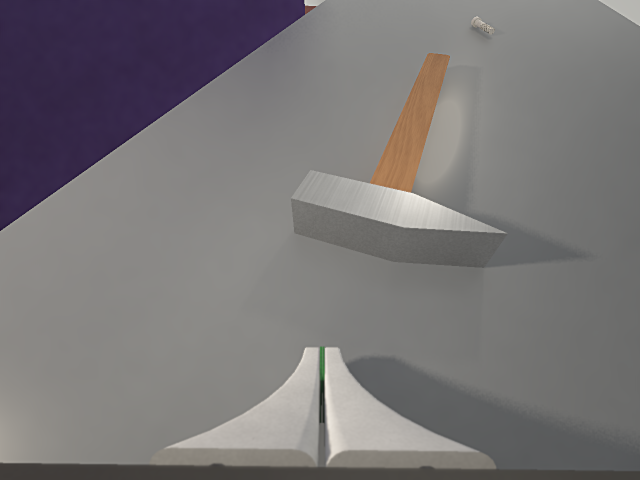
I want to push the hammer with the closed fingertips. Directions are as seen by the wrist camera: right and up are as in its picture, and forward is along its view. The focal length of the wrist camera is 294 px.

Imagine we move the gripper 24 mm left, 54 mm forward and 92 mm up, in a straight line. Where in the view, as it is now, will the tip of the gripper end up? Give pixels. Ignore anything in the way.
(278, 160)

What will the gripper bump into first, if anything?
The hammer

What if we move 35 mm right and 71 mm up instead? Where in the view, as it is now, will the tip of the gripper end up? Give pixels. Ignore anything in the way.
(413, 176)

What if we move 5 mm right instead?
(336, 364)
